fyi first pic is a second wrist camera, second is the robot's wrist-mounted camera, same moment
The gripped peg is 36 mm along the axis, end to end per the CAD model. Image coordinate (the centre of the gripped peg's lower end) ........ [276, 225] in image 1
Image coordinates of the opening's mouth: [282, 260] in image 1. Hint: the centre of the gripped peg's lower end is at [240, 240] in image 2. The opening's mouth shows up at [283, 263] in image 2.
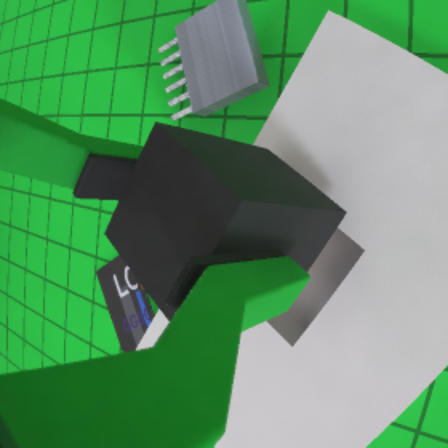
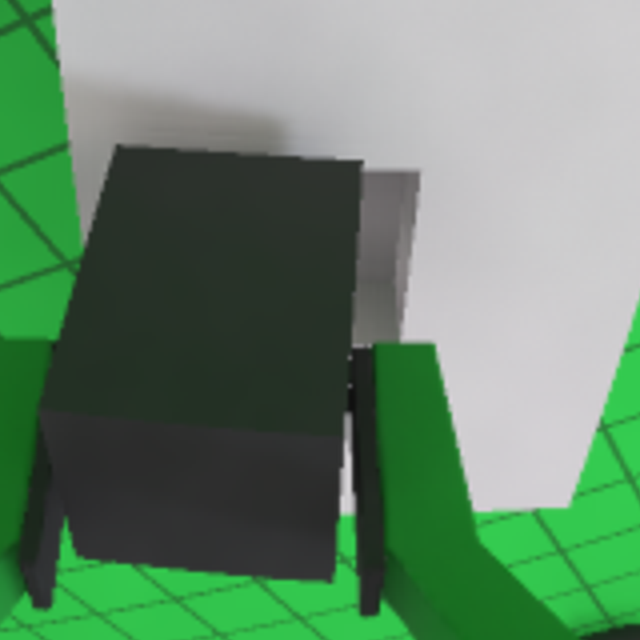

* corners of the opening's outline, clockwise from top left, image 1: [271, 173], [365, 250], [292, 347], [214, 268]
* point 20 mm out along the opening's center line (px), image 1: [234, 268]
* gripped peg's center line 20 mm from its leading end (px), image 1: [219, 222]
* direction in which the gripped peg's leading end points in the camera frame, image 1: [0.71, 0.03, 0.70]
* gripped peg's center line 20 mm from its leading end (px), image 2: [217, 378]
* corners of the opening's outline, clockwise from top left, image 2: [149, 167], [421, 169], [400, 343], [163, 341]
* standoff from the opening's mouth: 0.0030 m
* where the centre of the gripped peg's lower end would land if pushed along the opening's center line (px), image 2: [241, 221]
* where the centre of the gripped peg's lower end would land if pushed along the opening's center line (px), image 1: [283, 225]

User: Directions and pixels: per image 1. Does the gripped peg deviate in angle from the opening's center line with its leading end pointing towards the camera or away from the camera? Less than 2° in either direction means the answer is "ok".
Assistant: towards

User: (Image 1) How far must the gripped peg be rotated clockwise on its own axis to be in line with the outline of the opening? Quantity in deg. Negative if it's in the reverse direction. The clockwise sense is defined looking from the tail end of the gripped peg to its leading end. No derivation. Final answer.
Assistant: 0.6

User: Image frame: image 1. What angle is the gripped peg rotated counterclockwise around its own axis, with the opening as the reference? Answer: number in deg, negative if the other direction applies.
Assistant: 0.6

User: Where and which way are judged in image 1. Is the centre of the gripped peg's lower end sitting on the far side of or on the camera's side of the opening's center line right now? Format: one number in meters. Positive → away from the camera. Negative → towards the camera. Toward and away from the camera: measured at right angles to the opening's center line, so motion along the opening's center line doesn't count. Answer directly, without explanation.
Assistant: -0.0011

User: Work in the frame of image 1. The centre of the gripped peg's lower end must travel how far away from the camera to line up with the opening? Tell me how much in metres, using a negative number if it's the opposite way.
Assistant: 0.0011

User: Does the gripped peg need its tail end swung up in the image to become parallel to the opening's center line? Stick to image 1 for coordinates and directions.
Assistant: no

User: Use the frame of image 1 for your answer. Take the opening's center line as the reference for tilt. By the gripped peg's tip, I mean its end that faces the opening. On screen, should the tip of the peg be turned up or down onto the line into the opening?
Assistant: up

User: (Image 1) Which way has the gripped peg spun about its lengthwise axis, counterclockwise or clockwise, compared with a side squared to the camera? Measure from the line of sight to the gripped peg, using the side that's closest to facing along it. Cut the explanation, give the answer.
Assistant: clockwise

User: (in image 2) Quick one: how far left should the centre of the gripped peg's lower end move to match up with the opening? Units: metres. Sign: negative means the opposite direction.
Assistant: -0.0050

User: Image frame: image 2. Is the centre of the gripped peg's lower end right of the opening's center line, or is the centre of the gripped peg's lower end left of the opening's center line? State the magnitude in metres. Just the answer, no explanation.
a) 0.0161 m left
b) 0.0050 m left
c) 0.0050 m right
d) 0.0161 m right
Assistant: b
